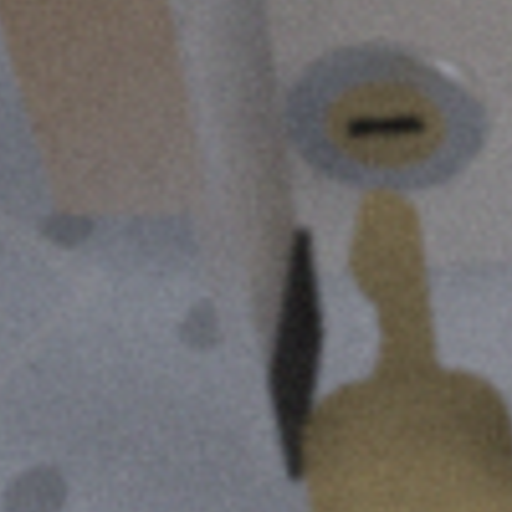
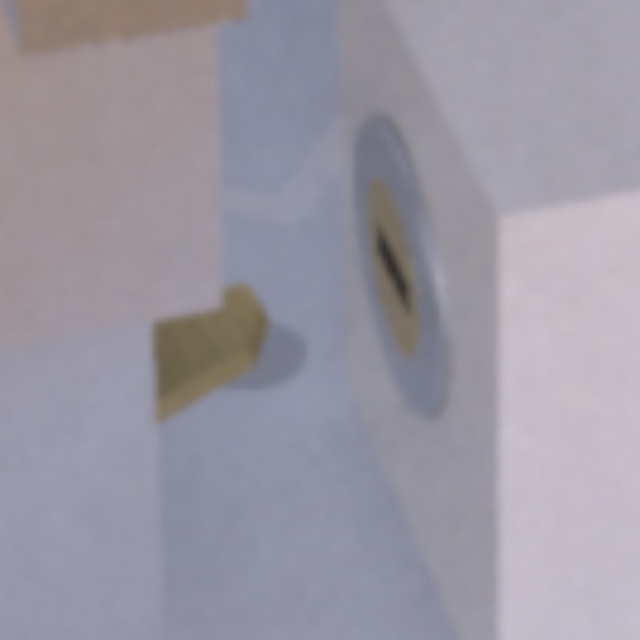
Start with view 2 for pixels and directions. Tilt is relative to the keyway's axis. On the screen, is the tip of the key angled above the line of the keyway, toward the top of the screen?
Yes
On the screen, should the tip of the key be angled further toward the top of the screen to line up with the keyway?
No
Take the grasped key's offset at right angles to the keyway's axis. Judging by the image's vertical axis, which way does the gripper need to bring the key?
Up
